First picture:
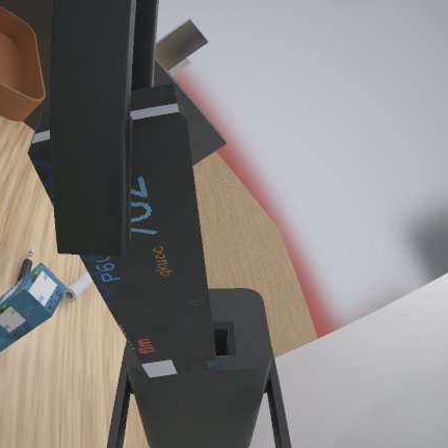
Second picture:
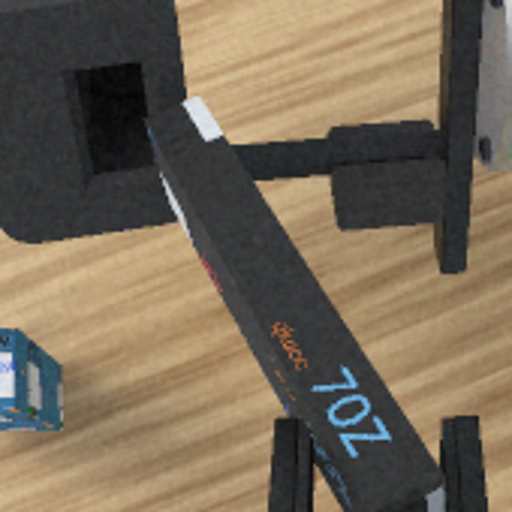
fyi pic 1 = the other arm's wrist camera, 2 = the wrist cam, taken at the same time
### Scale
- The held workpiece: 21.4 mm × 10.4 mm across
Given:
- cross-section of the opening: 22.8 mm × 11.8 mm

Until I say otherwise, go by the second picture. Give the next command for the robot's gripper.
Swing the held workpiece's back end 14.8° left and 4.4° to the near side, pivoting on its tip. Roll it 7.3° clockwise, as seen from its back end. Shift the held workpiece 11.3 mm left and 4.0 mm to the near side. Then guide it straight in.

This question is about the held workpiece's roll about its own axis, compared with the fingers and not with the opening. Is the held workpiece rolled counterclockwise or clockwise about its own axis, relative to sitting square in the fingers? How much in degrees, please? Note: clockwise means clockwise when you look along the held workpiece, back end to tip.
Counterclockwise, 4.9°
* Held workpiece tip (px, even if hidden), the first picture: [181, 358]
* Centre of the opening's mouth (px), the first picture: [195, 338]
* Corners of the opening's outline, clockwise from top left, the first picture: [163, 326], [228, 325], [230, 351], [161, 352]
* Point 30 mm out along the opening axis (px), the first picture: [194, 271]
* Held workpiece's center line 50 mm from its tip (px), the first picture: [150, 264]
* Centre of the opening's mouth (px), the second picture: [116, 126]
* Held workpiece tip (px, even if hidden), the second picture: [182, 148]
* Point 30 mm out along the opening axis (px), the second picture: [123, 232]
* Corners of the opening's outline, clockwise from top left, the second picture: [74, 76], [141, 67], [156, 172], [94, 181]
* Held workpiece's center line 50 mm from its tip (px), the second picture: [299, 346]
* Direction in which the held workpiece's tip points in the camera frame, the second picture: [-0.47, -0.63, 0.62]
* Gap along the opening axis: 3.7 mm
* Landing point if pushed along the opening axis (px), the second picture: [180, 137]
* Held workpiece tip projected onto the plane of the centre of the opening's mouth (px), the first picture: [182, 365]

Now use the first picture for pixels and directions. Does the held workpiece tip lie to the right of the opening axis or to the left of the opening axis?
Left

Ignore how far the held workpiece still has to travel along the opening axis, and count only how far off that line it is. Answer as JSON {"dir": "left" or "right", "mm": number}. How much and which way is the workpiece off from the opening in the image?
{"dir": "left", "mm": 4.9}

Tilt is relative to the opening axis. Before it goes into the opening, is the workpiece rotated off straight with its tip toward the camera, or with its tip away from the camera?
It's rotated with its tip away from the camera.
